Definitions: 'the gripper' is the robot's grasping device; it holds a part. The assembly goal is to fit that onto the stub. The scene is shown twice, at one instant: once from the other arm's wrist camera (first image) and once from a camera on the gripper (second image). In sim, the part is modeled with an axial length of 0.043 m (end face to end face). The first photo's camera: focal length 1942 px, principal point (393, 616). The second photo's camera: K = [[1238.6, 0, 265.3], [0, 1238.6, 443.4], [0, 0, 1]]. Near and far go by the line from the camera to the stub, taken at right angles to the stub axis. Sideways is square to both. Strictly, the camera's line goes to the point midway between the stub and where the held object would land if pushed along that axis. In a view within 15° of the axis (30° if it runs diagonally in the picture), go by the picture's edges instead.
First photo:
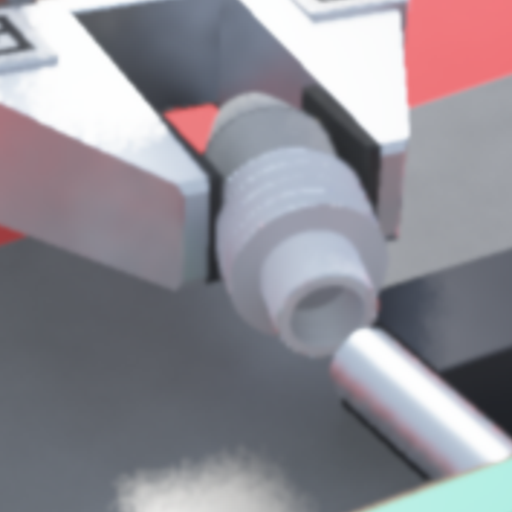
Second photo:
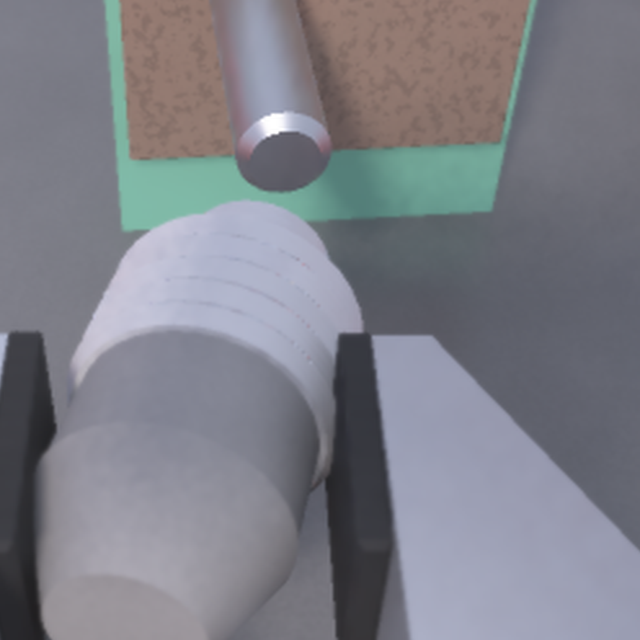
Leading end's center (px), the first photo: (327, 316)
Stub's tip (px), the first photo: (355, 358)
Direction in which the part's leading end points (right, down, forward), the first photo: [0.28, 0.73, -0.63]
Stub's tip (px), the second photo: (285, 161)
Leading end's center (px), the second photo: (256, 264)
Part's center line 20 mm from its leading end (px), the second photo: (205, 407)
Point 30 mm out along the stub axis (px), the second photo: (332, 390)
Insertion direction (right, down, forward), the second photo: [-0.12, -0.76, 0.64]
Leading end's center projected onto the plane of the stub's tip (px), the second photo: (242, 180)
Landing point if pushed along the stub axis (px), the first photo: (381, 363)

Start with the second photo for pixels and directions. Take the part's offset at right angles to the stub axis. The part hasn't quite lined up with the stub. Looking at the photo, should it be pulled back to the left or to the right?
It should be pulled back to the right.

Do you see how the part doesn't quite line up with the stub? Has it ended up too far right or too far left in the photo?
It's ended up too far left.

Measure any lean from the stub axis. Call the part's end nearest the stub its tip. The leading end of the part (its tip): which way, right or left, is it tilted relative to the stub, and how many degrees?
Right, 17°

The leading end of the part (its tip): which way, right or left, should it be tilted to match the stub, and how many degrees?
Left, 17°

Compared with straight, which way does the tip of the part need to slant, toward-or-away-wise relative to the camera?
Toward the camera

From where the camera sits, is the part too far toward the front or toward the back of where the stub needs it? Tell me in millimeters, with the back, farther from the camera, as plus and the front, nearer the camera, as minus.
+1 mm

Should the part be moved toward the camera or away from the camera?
toward the camera
